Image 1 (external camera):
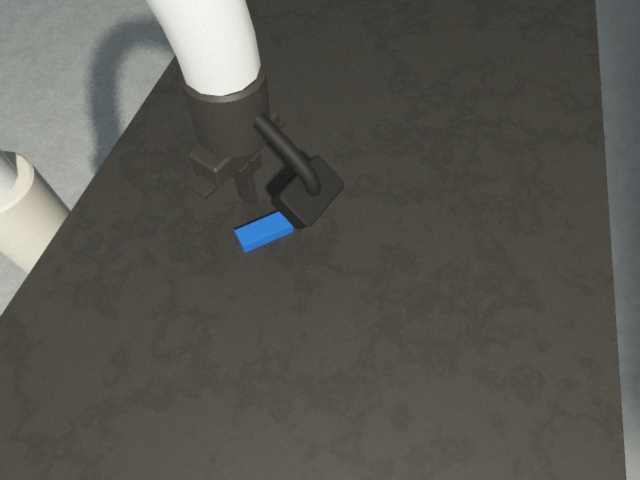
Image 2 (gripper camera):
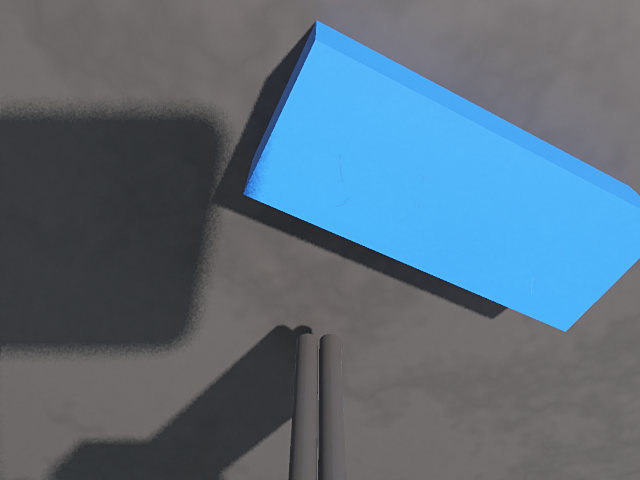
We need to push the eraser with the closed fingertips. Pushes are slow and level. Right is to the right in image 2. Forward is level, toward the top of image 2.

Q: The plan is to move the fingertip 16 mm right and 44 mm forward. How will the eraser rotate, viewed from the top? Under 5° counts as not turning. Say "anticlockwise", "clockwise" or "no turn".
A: clockwise
